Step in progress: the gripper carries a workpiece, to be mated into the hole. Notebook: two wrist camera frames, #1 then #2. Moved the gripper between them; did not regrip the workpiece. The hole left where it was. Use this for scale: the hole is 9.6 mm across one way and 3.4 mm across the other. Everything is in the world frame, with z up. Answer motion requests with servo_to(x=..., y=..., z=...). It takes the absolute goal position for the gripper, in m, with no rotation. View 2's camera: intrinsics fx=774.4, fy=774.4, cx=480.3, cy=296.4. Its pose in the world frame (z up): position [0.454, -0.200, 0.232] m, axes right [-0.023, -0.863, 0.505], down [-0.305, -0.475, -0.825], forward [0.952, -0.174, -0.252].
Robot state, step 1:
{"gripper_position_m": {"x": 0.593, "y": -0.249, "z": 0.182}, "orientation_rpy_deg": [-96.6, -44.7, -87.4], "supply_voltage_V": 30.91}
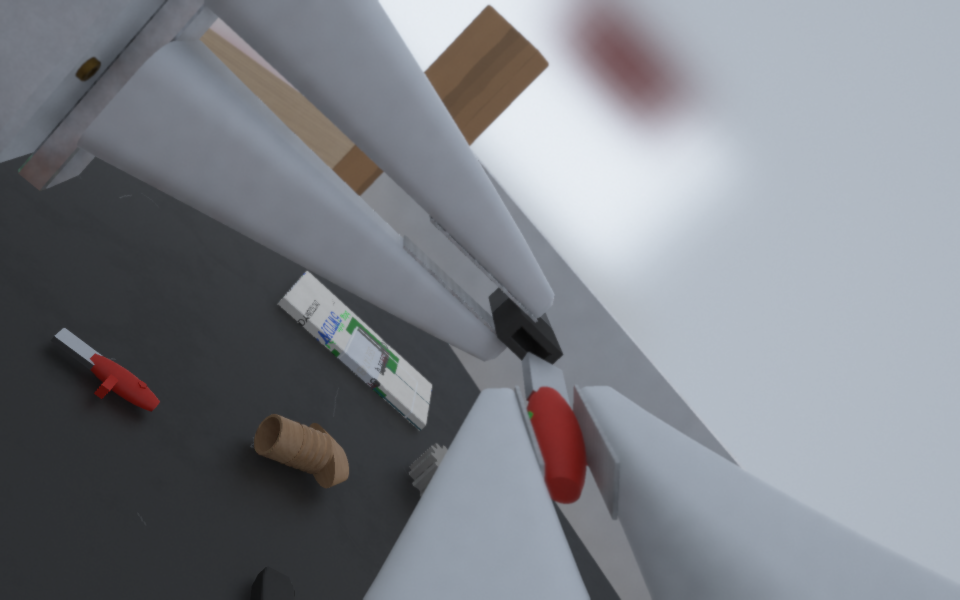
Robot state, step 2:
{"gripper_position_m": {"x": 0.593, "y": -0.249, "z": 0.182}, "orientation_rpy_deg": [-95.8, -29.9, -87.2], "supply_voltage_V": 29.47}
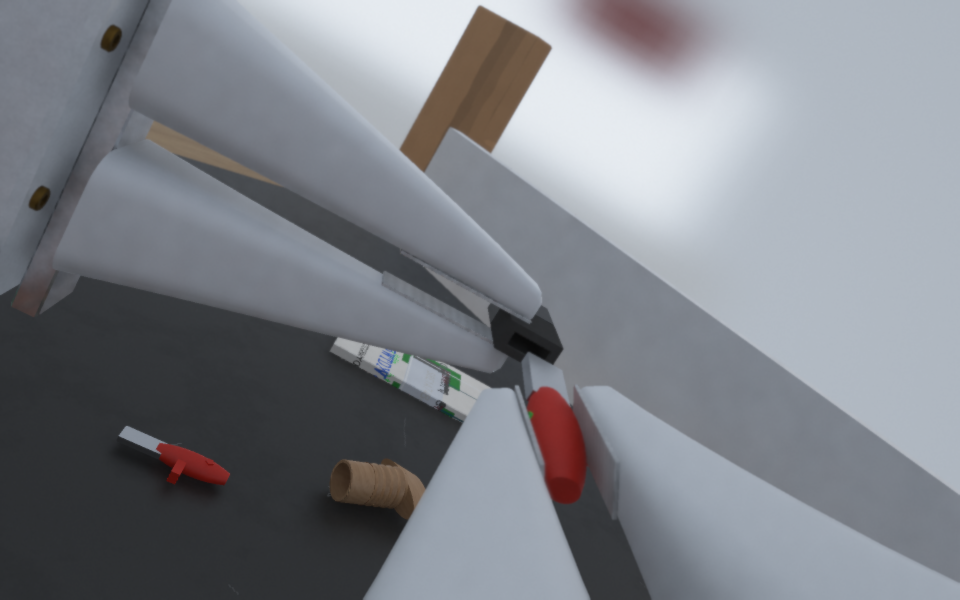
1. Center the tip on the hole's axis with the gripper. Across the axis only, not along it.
servo_to(x=0.593, y=-0.246, z=0.182)
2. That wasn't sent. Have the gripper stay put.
servo_to(x=0.593, y=-0.249, z=0.182)
